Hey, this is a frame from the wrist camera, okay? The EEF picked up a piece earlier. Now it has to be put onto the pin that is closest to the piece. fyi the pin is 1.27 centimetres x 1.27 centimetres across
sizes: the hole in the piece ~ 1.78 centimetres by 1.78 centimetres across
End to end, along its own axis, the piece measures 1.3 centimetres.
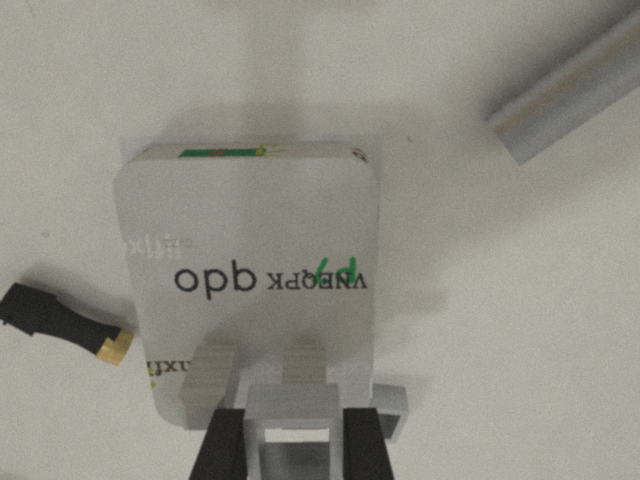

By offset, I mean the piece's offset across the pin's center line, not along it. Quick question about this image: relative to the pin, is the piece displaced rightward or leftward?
It's displaced leftward.
